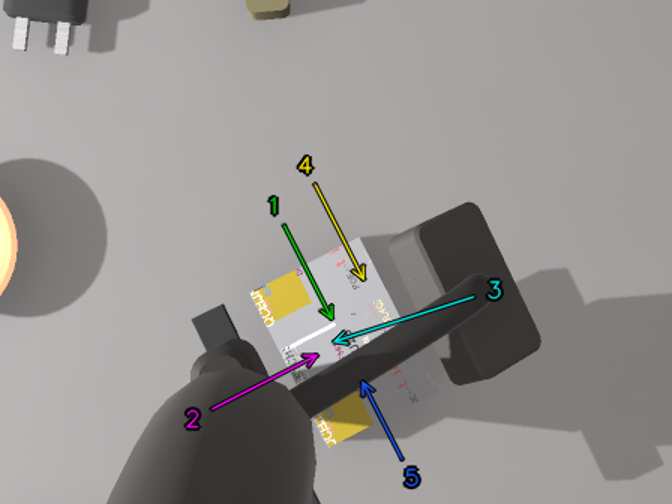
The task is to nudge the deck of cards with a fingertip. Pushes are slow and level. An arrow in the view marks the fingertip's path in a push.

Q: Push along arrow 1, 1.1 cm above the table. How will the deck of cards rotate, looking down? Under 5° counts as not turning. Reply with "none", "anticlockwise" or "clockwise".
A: none
